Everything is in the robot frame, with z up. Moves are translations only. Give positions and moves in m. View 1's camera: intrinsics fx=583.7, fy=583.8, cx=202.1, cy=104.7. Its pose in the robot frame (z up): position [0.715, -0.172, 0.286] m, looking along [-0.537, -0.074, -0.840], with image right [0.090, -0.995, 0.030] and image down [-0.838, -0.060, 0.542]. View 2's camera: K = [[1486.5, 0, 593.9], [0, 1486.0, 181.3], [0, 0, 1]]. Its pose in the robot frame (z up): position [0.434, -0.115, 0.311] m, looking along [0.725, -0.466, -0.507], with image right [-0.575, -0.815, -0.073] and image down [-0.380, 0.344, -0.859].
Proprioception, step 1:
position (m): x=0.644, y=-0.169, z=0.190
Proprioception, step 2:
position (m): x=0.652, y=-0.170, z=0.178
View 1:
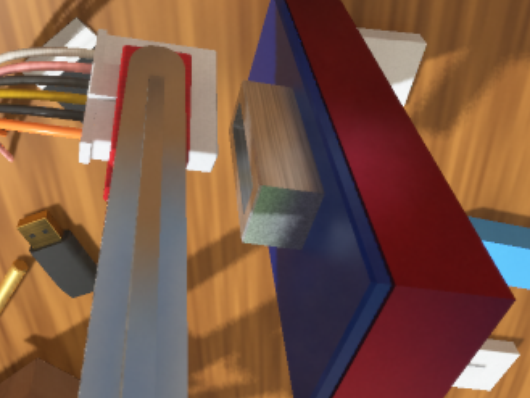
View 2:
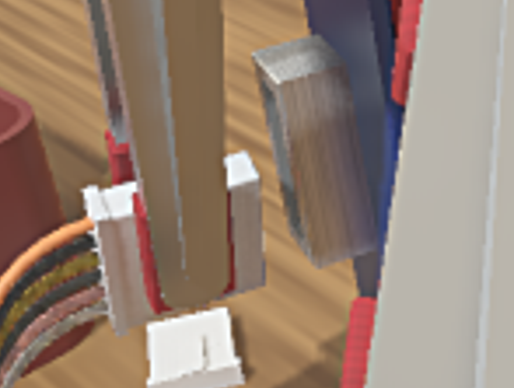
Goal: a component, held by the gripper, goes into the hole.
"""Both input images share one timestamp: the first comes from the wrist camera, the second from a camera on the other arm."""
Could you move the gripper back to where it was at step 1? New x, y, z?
x=0.644, y=-0.169, z=0.190
